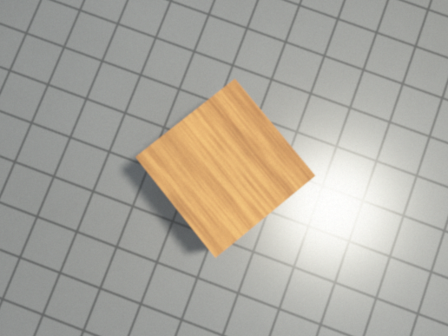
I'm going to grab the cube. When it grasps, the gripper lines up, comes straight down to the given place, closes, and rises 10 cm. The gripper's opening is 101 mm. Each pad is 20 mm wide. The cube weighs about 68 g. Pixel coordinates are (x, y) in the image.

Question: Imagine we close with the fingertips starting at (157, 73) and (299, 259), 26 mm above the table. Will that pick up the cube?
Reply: Yes
